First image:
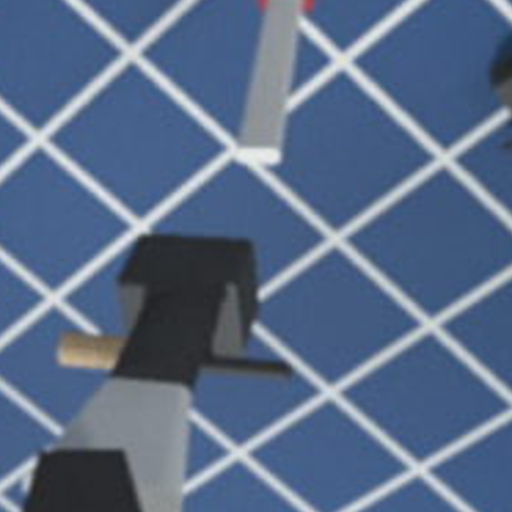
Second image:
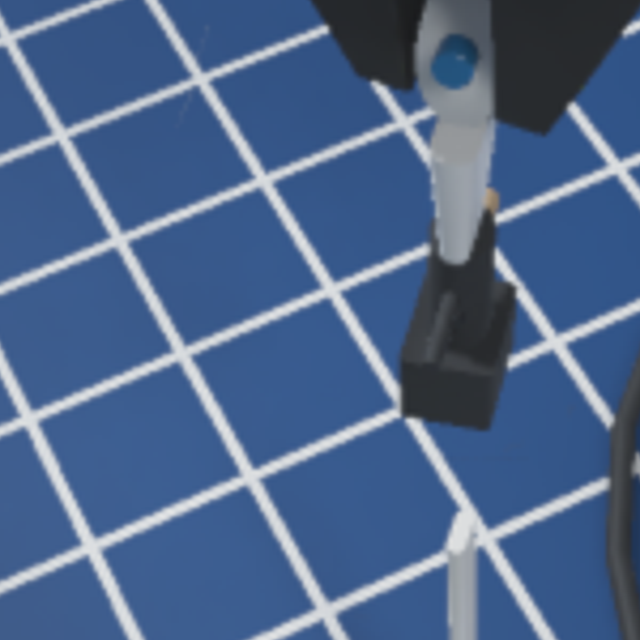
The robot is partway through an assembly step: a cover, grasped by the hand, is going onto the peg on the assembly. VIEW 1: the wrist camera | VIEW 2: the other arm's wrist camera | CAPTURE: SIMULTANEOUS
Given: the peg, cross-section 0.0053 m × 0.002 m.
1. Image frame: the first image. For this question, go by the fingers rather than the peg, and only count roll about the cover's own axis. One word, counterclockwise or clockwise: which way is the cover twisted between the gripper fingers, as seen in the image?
counterclockwise

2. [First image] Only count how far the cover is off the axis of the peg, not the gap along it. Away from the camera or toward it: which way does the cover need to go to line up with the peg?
toward

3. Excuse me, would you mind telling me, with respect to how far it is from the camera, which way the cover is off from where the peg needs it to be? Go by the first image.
Too far from the camera

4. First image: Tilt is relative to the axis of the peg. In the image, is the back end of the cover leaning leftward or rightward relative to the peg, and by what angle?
Leftward, 7°

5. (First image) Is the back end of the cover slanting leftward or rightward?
It slants leftward.

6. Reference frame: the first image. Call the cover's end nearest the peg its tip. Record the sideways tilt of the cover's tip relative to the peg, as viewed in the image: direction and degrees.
Right, 7°

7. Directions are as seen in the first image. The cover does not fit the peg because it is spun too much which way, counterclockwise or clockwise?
counterclockwise

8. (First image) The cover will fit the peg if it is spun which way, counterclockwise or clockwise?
clockwise

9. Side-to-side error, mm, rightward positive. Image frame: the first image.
-3.8 mm

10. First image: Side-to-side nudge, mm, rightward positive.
3.8 mm
